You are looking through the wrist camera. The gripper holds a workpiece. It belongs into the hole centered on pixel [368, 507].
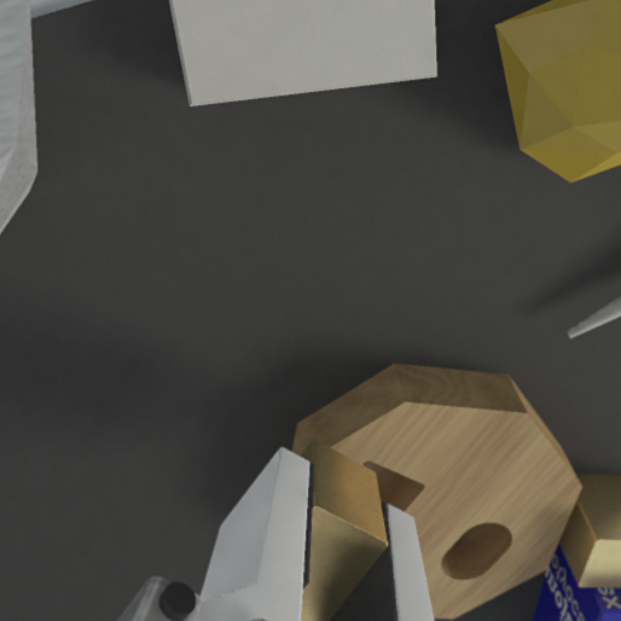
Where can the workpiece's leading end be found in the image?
(315, 496)

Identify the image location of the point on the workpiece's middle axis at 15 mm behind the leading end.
(317, 546)

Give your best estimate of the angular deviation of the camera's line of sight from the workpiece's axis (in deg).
36

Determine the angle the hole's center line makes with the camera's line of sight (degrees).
47

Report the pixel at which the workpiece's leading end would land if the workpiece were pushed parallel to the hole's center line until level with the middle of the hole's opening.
(313, 467)

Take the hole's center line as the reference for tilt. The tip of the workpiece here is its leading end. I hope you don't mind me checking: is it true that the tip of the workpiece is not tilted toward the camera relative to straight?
Yes

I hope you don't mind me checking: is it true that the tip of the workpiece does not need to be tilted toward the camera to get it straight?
No

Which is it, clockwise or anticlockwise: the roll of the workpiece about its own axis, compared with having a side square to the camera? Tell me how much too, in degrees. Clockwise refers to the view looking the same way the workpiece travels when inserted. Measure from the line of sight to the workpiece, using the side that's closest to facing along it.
34° clockwise

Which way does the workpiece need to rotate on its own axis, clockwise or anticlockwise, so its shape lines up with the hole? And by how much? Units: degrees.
1° anticlockwise

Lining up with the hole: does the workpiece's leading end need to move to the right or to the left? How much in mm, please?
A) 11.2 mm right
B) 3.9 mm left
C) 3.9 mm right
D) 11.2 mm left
A

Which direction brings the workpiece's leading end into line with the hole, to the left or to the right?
Right

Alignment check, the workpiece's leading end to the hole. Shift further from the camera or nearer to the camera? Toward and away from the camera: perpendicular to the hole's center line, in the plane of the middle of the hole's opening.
Further

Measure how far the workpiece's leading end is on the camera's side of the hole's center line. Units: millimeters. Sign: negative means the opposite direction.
14.3
